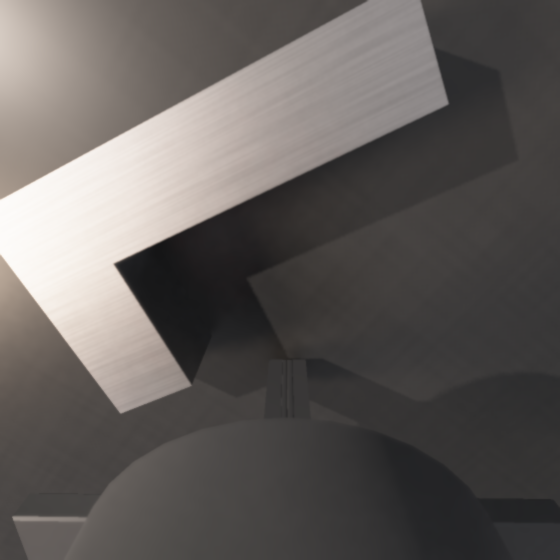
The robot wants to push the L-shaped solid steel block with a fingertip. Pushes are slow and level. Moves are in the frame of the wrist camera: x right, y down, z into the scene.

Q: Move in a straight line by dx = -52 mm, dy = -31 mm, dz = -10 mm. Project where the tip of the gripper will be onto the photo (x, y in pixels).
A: (137, 293)

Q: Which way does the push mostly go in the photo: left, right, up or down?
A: left

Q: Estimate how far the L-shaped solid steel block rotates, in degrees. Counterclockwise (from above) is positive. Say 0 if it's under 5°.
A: -24

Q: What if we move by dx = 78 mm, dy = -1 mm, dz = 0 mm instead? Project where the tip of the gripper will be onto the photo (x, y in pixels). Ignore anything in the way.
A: (494, 373)
